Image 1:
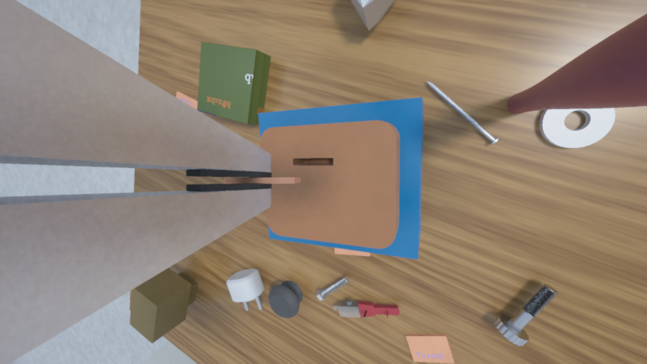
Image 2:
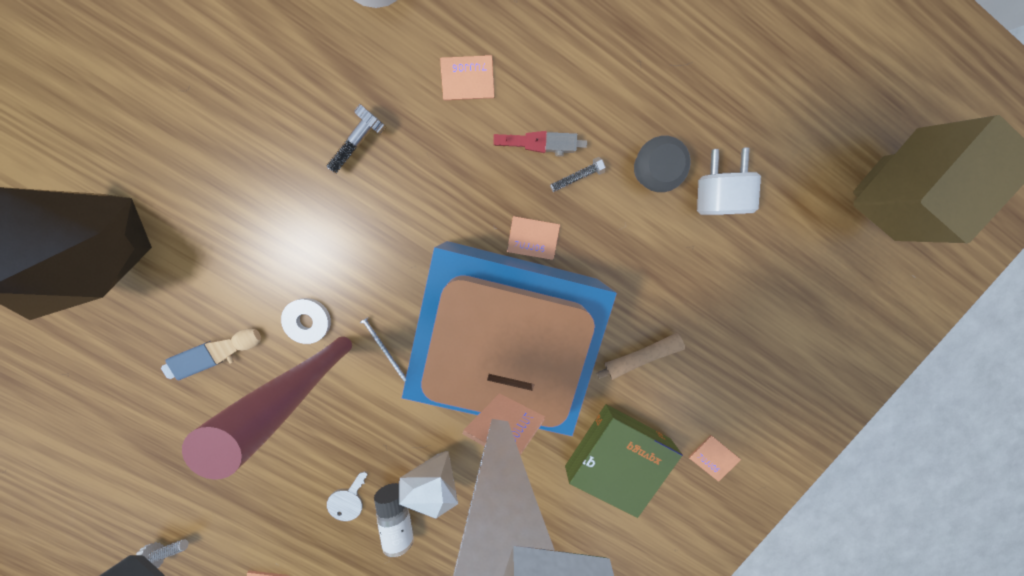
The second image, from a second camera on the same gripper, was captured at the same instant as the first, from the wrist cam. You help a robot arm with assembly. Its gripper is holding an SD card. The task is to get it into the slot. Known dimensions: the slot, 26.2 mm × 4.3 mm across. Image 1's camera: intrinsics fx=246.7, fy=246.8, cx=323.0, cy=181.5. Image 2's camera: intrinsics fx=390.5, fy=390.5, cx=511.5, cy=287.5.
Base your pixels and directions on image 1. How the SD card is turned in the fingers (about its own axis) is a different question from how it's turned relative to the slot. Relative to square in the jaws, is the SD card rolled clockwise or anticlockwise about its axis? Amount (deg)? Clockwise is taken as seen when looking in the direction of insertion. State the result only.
0°
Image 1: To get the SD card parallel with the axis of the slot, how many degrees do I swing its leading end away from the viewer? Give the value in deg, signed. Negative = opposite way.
-27
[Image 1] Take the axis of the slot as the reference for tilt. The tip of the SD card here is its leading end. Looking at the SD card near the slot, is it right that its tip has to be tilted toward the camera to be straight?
Yes
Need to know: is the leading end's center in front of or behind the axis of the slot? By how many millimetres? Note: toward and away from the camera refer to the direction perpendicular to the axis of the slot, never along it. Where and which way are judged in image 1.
Behind, 4 mm
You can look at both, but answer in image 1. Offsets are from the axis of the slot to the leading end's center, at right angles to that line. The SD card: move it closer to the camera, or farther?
Closer
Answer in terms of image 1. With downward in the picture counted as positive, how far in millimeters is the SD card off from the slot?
+4 mm
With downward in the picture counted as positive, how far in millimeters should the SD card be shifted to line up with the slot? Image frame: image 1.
-4 mm
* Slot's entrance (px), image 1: (312, 161)
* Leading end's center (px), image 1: (275, 180)
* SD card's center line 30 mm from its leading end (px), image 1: (261, 180)
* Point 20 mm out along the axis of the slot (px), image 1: (295, 166)
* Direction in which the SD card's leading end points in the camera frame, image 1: [-0.03, -0.01, 1.00]
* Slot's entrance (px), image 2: (510, 382)
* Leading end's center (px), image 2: (521, 406)
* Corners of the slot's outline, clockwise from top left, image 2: (488, 373), (534, 384), (532, 391), (486, 380)
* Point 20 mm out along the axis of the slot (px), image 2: (511, 399)
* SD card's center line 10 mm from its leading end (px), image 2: (512, 417)
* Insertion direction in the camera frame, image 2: [-0.02, -0.19, 0.98]
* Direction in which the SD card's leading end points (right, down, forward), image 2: [0.43, -0.23, 0.87]
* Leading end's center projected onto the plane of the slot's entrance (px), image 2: (518, 375)
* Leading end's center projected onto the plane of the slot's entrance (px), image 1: (307, 169)
